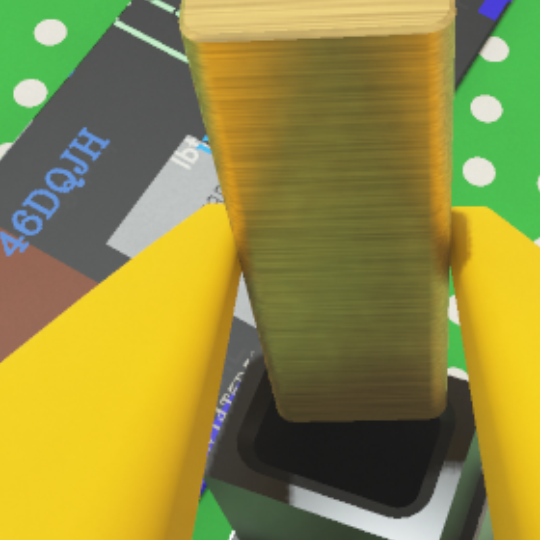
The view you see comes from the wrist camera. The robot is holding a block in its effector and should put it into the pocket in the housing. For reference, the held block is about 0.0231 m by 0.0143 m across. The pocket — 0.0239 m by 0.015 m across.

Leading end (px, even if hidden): (361, 375)
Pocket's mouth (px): (346, 430)
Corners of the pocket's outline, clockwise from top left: (285, 356), (446, 407), (411, 509), (244, 453)
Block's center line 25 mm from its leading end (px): (350, 279)
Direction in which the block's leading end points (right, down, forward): [0.07, 0.55, 0.83]
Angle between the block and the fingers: 58°
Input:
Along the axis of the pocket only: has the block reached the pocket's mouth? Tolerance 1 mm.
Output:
Yes
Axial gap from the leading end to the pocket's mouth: 0.08 cm
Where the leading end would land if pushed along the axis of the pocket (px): (361, 377)
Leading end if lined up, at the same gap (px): (345, 428)
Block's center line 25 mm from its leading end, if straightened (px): (349, 293)
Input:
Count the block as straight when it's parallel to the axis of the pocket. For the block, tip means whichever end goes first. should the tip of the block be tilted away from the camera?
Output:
yes
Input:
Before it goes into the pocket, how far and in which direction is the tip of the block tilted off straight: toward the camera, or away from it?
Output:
5° toward the camera
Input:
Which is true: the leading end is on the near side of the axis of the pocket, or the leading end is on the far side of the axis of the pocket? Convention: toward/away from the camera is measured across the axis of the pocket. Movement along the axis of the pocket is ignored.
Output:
Far side
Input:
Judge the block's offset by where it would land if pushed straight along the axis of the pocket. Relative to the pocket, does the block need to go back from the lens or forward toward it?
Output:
Forward toward the lens, 7.2 mm.
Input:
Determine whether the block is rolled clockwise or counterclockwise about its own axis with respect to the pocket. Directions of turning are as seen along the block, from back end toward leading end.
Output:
Counterclockwise
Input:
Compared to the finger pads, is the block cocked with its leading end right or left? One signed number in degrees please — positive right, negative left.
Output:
4
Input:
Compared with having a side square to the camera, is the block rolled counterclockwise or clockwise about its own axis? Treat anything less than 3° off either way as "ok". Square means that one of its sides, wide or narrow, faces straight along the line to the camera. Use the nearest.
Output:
Clockwise
